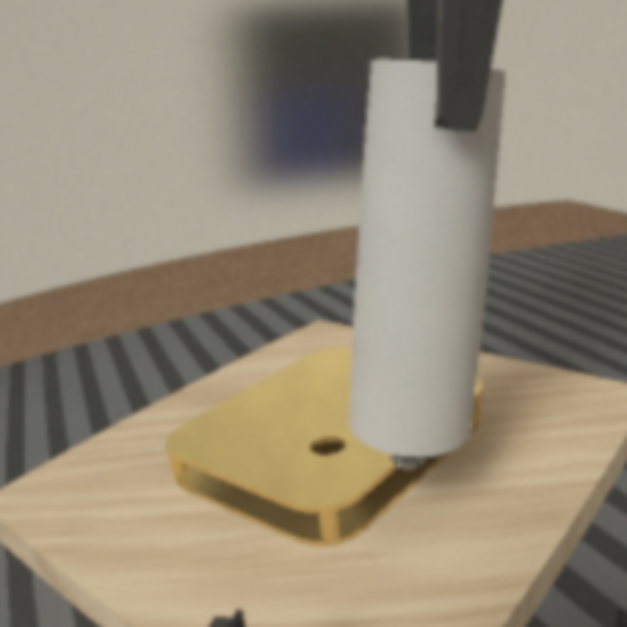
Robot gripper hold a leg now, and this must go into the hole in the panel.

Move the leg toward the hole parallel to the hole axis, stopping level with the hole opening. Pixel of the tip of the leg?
(408, 469)

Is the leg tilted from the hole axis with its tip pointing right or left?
Left

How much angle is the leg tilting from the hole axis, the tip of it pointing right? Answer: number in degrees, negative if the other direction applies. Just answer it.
-5.6

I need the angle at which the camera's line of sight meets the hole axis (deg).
60.0

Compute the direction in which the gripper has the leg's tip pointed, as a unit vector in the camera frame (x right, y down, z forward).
[-0.08, 0.87, 0.48]

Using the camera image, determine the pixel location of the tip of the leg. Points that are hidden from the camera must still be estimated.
(407, 459)

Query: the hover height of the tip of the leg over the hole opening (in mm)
3.2

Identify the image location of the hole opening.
(327, 445)

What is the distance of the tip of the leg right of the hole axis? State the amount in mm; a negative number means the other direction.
+23.1

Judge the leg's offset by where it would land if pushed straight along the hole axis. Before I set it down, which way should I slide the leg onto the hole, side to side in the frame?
Left

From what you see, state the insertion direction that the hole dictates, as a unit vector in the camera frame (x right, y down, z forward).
[0.02, 0.88, 0.47]

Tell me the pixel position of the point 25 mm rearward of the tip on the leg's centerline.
(413, 379)

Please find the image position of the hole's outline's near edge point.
(327, 455)

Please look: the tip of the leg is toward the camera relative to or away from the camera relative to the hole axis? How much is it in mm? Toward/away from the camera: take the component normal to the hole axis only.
16.8 mm toward

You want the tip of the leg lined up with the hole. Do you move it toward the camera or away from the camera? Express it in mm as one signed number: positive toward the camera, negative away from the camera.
-16.8

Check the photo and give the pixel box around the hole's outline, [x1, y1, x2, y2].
[309, 436, 346, 455]

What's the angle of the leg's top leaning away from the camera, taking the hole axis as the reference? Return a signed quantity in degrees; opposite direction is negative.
-1.6

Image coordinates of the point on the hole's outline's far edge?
(327, 436)

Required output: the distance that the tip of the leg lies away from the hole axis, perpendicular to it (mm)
28.6

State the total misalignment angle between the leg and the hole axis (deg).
5.8
